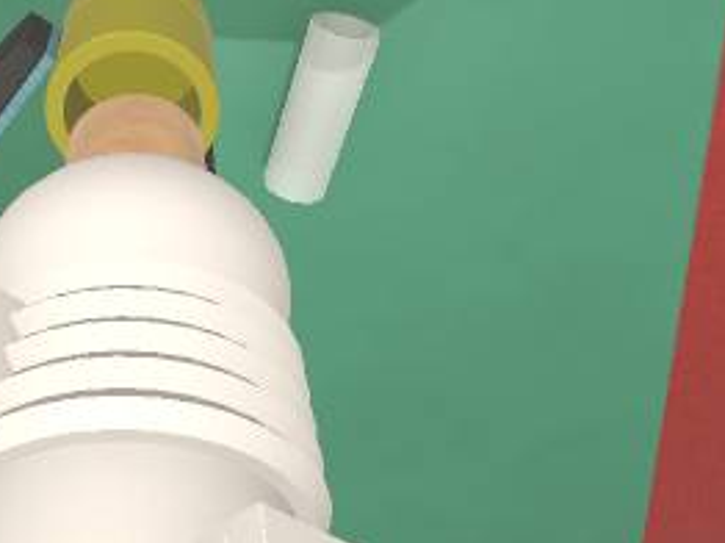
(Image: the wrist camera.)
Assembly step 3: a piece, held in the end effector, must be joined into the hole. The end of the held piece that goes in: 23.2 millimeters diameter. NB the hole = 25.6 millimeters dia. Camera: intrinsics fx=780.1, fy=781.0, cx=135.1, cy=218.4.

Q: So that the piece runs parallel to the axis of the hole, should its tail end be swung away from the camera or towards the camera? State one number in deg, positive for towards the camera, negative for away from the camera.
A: 2
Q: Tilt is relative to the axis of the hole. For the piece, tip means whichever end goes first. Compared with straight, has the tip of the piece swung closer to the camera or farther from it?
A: closer
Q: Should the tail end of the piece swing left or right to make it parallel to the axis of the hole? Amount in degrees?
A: left, 1 degree
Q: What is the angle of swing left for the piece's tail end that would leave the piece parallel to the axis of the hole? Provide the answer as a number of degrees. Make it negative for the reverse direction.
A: 1
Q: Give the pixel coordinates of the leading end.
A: (136, 150)
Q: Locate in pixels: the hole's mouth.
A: (132, 115)
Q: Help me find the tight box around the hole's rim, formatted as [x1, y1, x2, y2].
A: [63, 51, 201, 173]
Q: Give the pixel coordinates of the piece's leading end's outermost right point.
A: (200, 153)
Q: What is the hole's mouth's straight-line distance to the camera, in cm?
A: 14.5 cm
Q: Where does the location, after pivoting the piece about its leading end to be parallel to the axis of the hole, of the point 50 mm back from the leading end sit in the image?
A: (125, 367)
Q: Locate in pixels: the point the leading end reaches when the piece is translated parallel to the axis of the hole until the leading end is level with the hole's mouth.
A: (137, 115)
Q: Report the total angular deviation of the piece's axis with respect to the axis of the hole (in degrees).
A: 3 degrees
